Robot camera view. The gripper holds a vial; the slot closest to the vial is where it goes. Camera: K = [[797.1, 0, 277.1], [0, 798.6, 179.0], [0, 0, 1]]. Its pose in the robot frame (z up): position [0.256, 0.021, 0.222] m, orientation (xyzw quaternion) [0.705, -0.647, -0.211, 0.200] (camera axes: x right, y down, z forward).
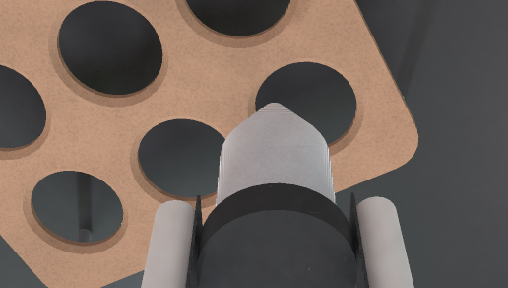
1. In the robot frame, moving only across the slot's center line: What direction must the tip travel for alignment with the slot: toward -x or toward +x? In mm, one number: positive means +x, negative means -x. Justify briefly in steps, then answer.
Move to the right ≈ 9.0 mm, along [0.04, -1.00, 0.00]
Move further from the camera ≈ 5.8 mm, along [-1.00, -0.04, 0.00]
x: 9.0 × 0.04 + 5.8 × -1.0 = -5.4 mm
Final answer: -5.4
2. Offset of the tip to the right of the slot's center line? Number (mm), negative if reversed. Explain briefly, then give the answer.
Tip at [274, 113], slot at [305, 111]
Gap along the axis ≈ 12.5 mm
Pushed straight in, it lands at [276, 92]
Its miss has a component of 30.7 px to the left
Scale that way ≈ 3.42 px/mm
Offset = 30.7 / 3.42 = 9.0 mm
Final answer: -9.0
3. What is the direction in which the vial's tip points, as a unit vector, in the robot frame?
[-0.01, 0.05, -1.00]
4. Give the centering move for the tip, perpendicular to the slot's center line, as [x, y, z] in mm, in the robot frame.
[-5.5, -9.2, 0.0]
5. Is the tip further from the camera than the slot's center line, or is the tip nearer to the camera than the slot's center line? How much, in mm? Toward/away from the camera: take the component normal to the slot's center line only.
nearer, 5.8 mm
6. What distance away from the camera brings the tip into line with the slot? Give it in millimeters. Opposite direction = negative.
5.8
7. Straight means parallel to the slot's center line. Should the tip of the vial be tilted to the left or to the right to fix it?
The tip should be tilted to the right.
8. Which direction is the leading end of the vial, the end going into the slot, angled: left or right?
left
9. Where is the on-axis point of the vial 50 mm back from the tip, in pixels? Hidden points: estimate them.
[276, 221]
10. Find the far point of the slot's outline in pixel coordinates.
[302, 155]
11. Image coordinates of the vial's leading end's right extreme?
[286, 113]
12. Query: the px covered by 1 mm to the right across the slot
3.4
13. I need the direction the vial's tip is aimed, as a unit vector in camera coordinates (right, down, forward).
[-0.01, -0.55, 0.83]
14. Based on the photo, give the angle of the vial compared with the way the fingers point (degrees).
0°
